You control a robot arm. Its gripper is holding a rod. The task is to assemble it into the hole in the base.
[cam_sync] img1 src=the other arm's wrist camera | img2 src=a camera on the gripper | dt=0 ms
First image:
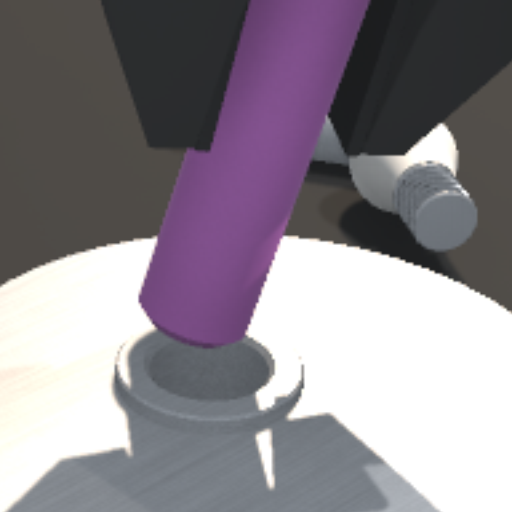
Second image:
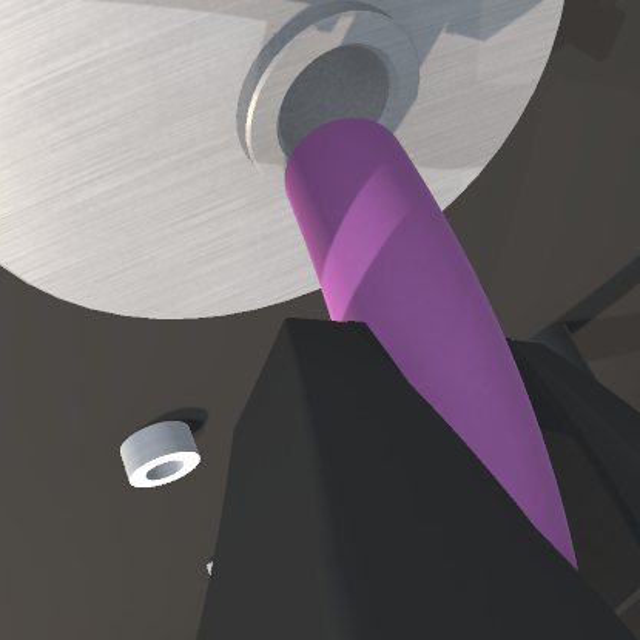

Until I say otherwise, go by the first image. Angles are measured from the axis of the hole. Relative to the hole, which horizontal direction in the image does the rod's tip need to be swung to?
Right
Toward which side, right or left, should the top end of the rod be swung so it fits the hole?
left
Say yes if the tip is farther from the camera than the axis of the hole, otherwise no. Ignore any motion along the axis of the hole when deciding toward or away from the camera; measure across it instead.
Yes
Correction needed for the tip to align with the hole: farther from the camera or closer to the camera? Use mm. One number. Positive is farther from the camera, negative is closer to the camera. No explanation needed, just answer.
-6
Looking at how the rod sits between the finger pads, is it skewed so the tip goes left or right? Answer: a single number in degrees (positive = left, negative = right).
9
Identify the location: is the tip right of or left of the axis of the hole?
Left
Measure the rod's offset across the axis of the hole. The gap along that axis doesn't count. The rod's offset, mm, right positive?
-3 mm
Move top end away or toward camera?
toward
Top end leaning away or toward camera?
away
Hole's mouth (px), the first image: (209, 363)
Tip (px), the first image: (189, 324)
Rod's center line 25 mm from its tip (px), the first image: (242, 173)
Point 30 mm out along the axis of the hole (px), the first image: (215, 175)
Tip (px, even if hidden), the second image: (340, 165)
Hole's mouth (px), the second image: (340, 109)
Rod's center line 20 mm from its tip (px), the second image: (396, 281)
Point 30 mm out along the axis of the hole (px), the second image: (490, 302)
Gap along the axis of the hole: 3 mm
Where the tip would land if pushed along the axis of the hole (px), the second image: (329, 151)
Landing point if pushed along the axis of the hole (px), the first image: (188, 340)
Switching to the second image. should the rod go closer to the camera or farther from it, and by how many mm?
closer to the camera, 4 mm
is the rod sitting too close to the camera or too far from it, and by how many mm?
too far from the camera, 4 mm
